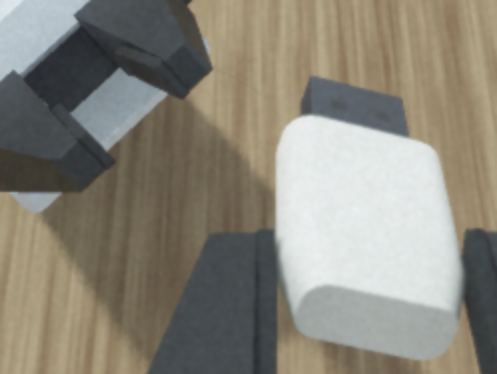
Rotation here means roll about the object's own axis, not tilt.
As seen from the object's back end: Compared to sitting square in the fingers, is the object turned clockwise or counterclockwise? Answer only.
Clockwise
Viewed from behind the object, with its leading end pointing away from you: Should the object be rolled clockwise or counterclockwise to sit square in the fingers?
Counterclockwise
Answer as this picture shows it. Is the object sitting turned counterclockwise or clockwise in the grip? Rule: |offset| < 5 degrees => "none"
Clockwise
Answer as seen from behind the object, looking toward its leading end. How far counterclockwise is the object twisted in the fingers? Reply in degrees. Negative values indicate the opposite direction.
-16
